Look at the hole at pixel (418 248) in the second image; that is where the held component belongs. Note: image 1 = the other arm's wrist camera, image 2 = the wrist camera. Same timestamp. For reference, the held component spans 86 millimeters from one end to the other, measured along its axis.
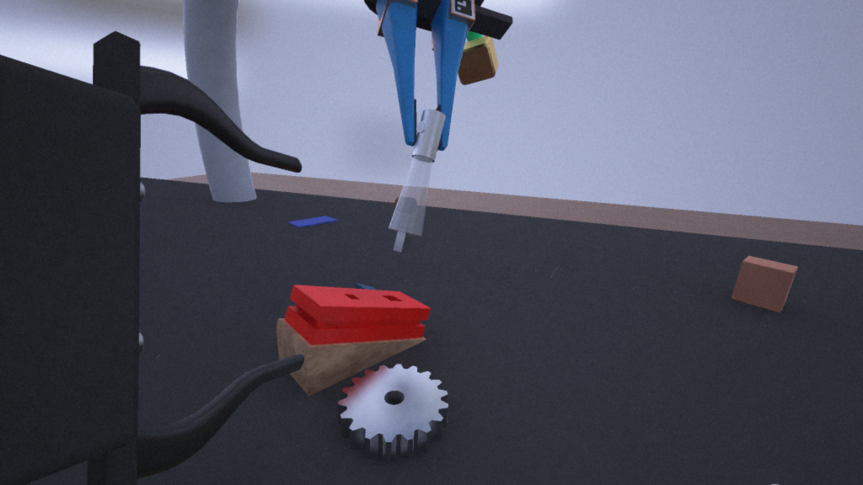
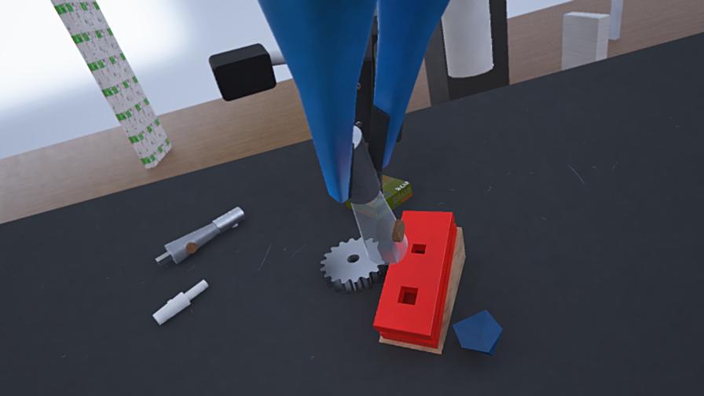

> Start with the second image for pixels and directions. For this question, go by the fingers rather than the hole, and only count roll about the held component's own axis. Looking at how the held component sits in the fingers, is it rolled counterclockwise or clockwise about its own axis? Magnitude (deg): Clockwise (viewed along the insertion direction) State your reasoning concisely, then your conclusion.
Across its leading end, its midline runs from [384, 257] to [398, 259]
Square in the fingers, that would run from [386, 254] to [397, 262]
So it's rolled about 27° counterclockwise
Answer: Counterclockwise, 27°

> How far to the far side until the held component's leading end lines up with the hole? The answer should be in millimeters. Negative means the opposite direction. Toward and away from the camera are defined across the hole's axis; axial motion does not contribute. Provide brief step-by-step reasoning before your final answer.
The second image: leading end at [391, 258], hole at [418, 248]
The first image: leading end at [400, 251], hole at [352, 296]
Let g be the gap along the axis, d the offset away from the second image's camera, and s the offset to the right in the second image
s ≈ -15.3 mm
In the second image it looks 0.6 mm out along the axis: 0.56 g + 0.83 d + 0.05 s = 0.6
In the first image it looks 32.2 mm out along the axis: 0.97 g - 0.24 d + 0.08 s = 32.2
Solving: g = 29.9 mm, d = -18.5 mm
Answer: 18.5

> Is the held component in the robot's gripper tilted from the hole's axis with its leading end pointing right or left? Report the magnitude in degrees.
Left, 3°

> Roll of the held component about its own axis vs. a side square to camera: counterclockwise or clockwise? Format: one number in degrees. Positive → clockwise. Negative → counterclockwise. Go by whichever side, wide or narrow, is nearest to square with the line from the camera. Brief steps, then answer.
Across its leading end, its midline runs from [384, 257] to [398, 259]
Square to the camera, that would run from [385, 261] to [398, 255]
So it's rolled about 33° clockwise
Answer: 33

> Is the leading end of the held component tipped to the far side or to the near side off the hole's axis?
Far side

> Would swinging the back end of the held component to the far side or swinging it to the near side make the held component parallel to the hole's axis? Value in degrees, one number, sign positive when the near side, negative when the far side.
-5
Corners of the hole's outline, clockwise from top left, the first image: [343, 293], [352, 294], [360, 299], [351, 299]
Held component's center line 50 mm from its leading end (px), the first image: [420, 171]
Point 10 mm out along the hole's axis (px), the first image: [356, 279]
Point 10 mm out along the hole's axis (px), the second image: [414, 239]
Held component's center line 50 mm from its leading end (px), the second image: [367, 201]
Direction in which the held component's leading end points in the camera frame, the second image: [0.28, 0.58, 0.77]
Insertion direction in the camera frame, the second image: [0.35, 0.62, 0.70]
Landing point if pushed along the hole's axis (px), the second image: [406, 285]
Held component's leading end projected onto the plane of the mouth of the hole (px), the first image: [387, 299]

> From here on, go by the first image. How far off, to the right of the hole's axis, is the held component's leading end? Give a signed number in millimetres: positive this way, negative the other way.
19.8

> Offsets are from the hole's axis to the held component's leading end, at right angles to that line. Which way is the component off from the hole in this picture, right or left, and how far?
Right, 19.8 mm
